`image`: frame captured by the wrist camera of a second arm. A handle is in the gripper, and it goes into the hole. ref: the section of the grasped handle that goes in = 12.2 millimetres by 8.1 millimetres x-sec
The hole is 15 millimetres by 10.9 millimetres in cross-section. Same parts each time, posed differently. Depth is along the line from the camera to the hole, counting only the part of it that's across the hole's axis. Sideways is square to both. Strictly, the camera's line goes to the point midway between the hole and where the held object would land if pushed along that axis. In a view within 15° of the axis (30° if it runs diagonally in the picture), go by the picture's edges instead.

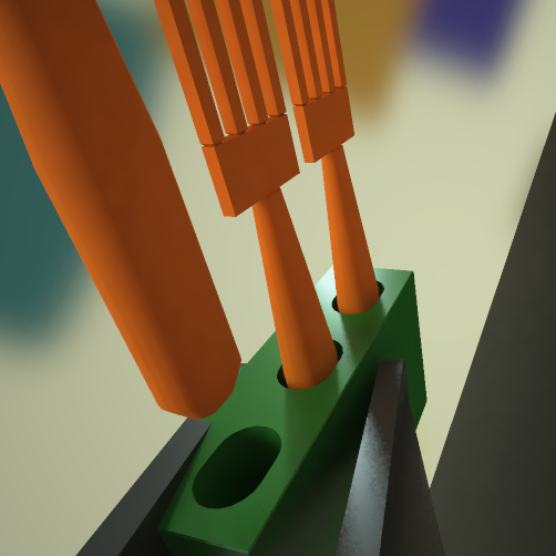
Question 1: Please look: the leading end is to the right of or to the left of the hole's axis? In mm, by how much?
0.0 mm

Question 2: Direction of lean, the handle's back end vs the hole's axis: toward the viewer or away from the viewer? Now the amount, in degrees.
0 degrees

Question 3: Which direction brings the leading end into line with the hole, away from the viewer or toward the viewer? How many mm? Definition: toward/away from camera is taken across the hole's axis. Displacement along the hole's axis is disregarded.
0.0 mm

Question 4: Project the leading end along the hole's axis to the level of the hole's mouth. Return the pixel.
(238, 463)

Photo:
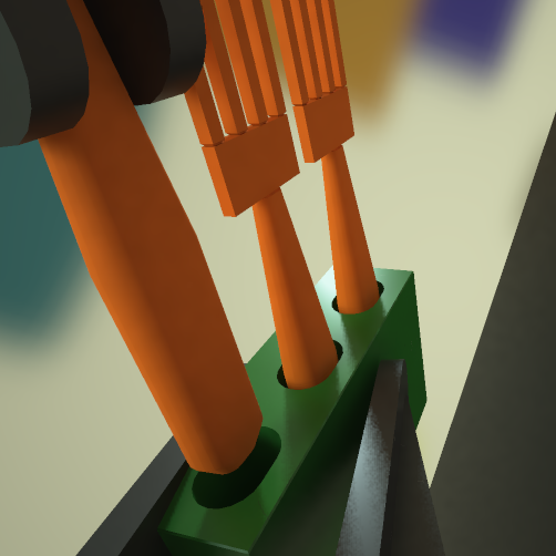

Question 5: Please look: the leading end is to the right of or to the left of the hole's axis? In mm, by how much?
0.0 mm

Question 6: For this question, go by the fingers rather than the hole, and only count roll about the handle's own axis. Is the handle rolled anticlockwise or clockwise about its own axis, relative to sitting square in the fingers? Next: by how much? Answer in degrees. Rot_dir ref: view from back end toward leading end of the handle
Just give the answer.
0 degrees

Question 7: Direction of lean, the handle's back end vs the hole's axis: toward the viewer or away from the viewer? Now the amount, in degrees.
0 degrees

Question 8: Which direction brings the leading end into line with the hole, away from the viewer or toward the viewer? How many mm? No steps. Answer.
toward, 0.4 mm

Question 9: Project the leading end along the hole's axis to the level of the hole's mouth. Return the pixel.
(237, 462)

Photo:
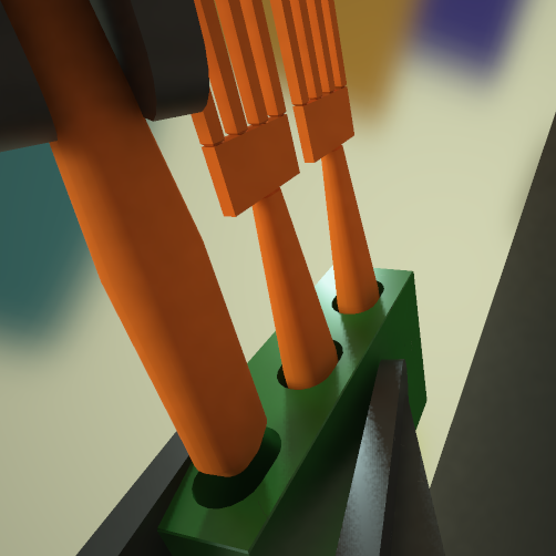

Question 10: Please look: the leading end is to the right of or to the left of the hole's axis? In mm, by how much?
right, 0.5 mm

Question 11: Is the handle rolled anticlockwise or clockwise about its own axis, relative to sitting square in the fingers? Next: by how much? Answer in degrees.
anticlockwise, 31 degrees

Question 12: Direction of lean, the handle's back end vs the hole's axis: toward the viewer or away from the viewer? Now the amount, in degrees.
0 degrees

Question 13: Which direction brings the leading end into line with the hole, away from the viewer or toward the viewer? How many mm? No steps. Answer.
toward, 0.3 mm

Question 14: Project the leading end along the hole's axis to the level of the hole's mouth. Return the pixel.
(241, 460)

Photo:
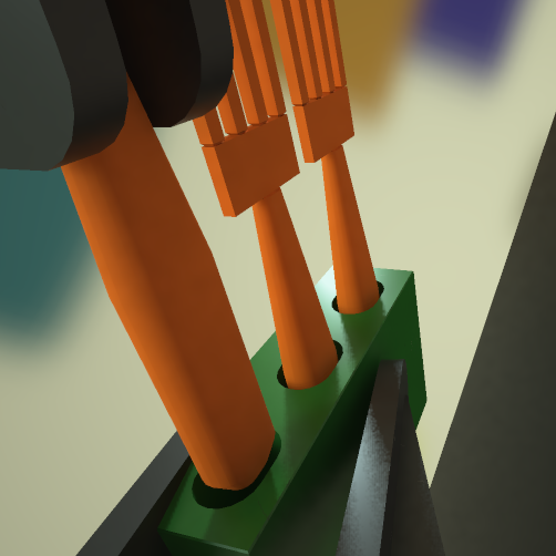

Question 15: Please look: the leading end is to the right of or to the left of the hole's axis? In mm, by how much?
right, 0.8 mm

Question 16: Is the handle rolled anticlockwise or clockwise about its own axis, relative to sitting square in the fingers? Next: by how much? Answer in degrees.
0 degrees

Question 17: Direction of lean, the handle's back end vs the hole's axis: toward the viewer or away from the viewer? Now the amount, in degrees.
0 degrees

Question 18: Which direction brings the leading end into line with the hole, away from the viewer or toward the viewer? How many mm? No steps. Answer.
away, 1.9 mm

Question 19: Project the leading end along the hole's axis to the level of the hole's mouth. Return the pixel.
(247, 469)

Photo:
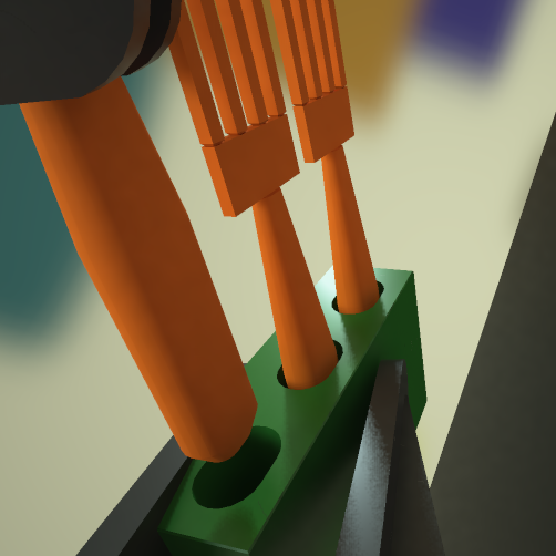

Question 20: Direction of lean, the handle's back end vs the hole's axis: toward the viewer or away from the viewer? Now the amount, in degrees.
0 degrees

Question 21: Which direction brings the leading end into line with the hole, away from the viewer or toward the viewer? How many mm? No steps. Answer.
toward, 0.1 mm

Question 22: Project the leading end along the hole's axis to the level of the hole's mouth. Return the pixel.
(238, 463)

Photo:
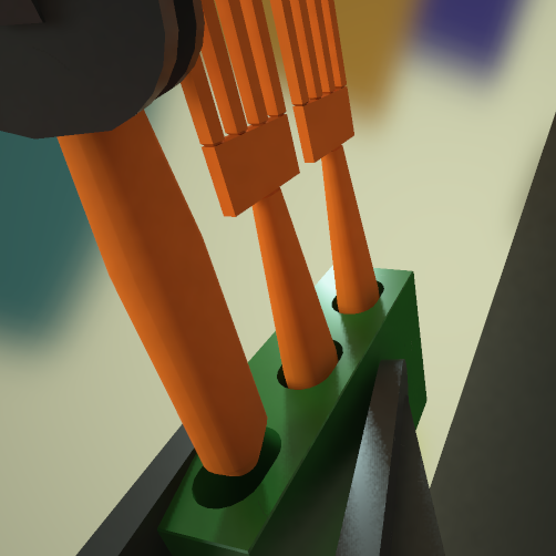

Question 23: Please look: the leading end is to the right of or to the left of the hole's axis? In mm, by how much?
right, 1.1 mm

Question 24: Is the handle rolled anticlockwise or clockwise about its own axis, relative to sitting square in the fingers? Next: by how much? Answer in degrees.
clockwise, 8 degrees

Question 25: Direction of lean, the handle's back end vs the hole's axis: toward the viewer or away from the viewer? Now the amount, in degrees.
0 degrees

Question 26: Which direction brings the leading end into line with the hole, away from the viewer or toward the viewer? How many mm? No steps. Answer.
away, 1.3 mm

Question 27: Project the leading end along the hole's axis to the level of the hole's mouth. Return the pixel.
(248, 465)

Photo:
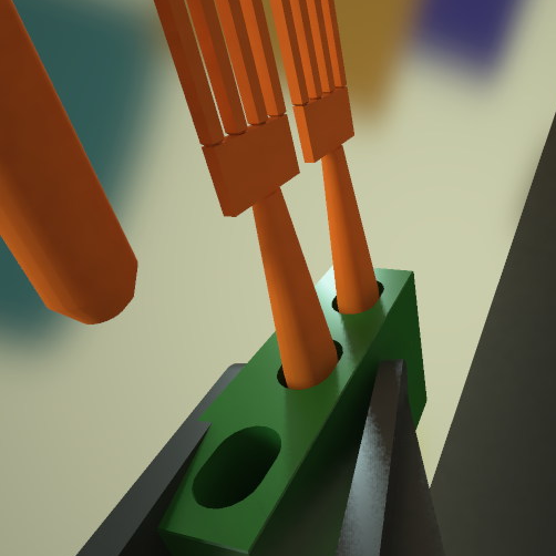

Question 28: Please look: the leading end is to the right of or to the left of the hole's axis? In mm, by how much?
left, 6.0 mm

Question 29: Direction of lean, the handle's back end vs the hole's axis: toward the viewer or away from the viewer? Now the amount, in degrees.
toward, 1 degree

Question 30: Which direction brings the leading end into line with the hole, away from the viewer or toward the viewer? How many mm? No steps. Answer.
toward, 8.5 mm

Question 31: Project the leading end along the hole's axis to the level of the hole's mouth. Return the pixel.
(183, 451)

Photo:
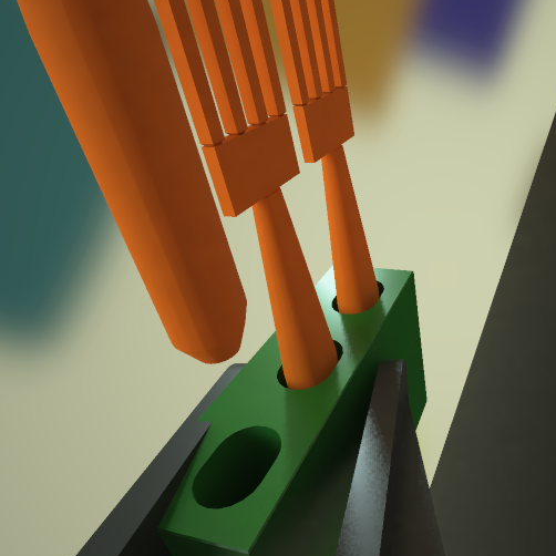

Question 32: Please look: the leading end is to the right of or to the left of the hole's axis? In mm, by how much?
right, 3.6 mm

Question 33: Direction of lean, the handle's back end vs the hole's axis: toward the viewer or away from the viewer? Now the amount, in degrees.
toward, 1 degree

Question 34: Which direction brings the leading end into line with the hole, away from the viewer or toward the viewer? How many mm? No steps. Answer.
away, 4.8 mm

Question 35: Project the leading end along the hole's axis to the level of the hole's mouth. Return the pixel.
(270, 473)
